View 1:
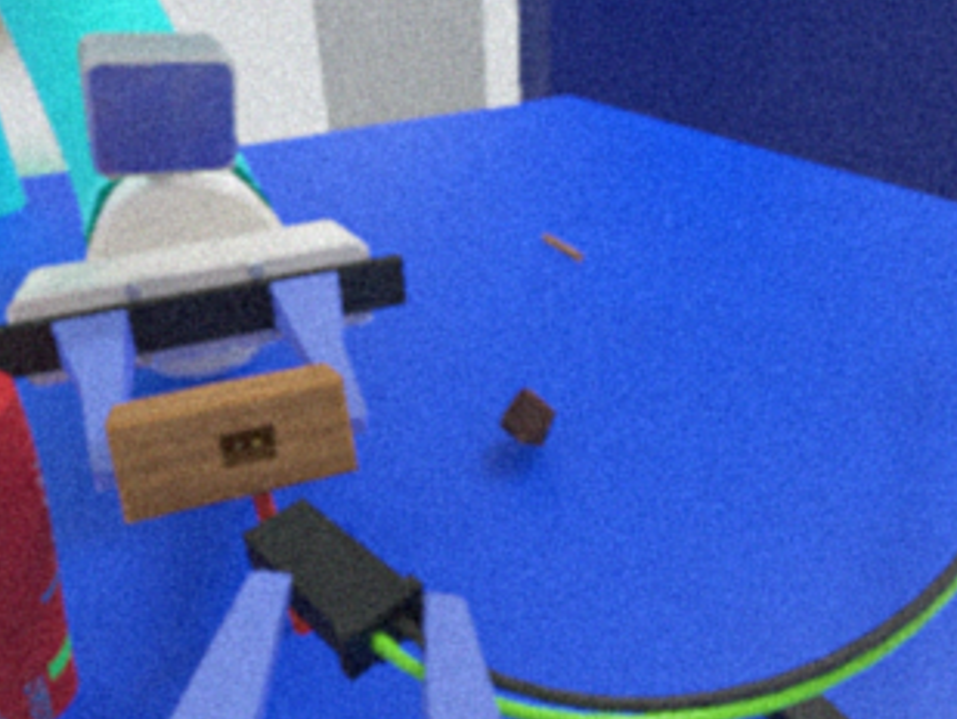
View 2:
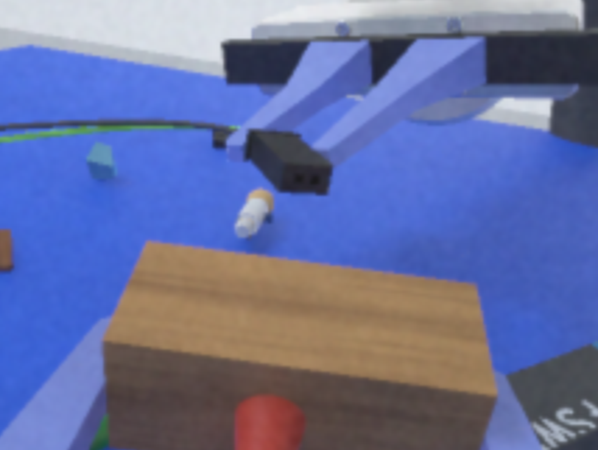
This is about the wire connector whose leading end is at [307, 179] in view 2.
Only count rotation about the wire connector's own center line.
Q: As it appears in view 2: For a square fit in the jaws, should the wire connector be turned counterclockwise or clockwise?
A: counterclockwise
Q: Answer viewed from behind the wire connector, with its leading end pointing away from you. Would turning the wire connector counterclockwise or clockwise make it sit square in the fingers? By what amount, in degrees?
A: clockwise, 16 degrees
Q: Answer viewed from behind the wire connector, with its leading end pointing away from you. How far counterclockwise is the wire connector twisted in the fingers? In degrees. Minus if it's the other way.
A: 16
